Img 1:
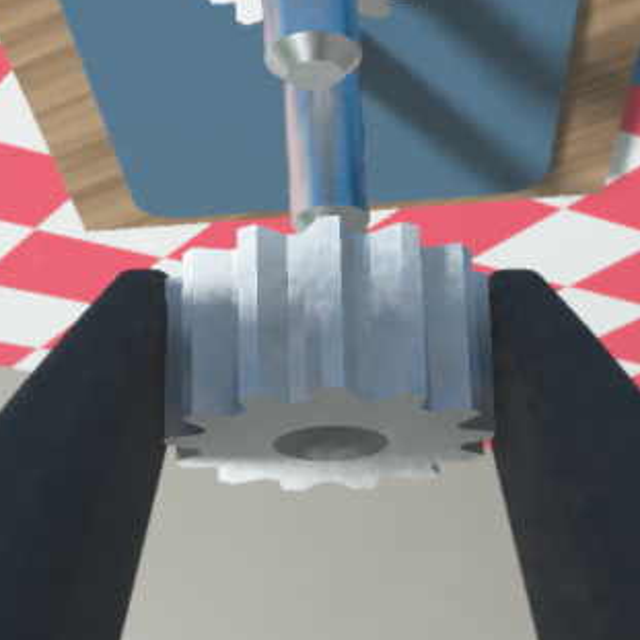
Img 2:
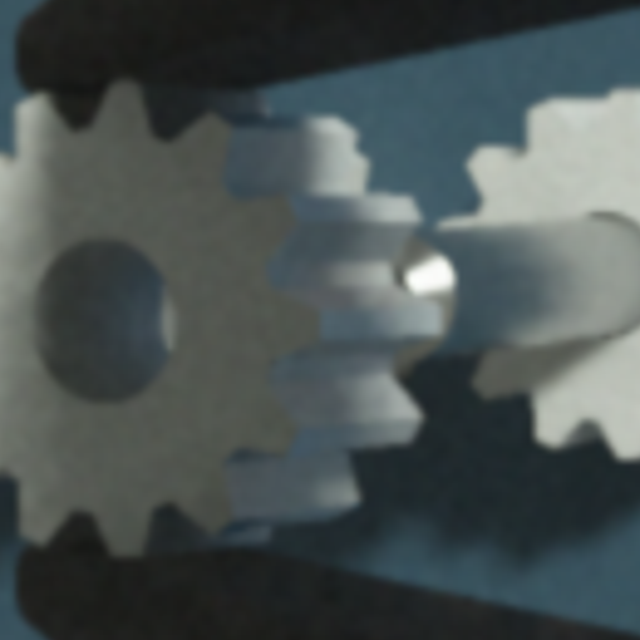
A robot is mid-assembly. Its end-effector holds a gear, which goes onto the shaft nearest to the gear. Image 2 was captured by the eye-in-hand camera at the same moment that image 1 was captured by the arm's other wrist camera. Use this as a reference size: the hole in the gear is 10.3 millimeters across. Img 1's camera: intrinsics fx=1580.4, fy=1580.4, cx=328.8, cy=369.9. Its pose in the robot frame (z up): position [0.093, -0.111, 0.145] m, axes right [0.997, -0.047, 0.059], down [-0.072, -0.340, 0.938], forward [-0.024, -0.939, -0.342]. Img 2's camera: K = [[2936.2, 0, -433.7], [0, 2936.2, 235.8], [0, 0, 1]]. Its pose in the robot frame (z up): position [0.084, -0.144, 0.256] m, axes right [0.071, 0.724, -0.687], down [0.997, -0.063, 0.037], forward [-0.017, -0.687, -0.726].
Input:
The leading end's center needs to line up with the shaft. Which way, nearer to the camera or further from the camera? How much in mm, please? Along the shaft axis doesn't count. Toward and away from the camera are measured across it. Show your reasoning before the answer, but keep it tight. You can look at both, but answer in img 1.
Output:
Img 1: leading end at [326, 287], shaft at [314, 75]
Img 2: leading end at [229, 315], shaft at [378, 299]
Let g be the gap along the axis, d the offset away from img 1's camera, and s the offset to the right in img 1
s ≈ -0.1 mm
In img 1 it looks 19.1 mm out along the axis: 0.86 g + 0.51 d = 19.1
In img 2 it looks 9.4 mm out along the axis: 0.47 g + 0.88 d + 0.06 s = 9.4
Solving: g = 23.2 mm, d = -1.7 mm
=> 1.7 mm further
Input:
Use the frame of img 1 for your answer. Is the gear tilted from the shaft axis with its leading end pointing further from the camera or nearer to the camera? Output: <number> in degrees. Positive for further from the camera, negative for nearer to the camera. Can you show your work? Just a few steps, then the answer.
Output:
Leading end at [326, 287]
10 mm back along its center line: [329, 389]
If it were straight, that would be at [333, 389]
The difference has a component of 0.2 px nearer to the camera
At about 3.69 px/mm, that's 0.2 / 3.69 = 0.1 mm
Its tail end leans asin(0.1 / 10) = 1° that way, so its leading end points further from the camera
=> 1
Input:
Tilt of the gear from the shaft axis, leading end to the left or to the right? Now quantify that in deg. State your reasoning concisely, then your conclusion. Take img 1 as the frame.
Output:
Leading end at [326, 287]
10 mm back along its center line: [329, 389]
If it were straight, that would be at [333, 389]
The difference has a component of 3.8 px to the left
At about 11.17 px/mm, that's 3.8 / 11.17 = 0.3 mm
Its tail end leans asin(0.3 / 10) = 2° that way, so its leading end points to the right
=> 2° right
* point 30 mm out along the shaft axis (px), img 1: [332, 362]
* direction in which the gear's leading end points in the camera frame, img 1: [-0.03, -0.94, 0.35]
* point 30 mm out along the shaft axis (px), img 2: [150, 324]
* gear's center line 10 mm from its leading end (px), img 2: [147, 319]
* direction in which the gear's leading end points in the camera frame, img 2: [0.68, 0.00, 0.73]
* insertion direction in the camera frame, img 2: [0.69, -0.04, 0.73]
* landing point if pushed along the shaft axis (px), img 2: [402, 297]
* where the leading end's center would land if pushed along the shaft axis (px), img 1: [312, 65]
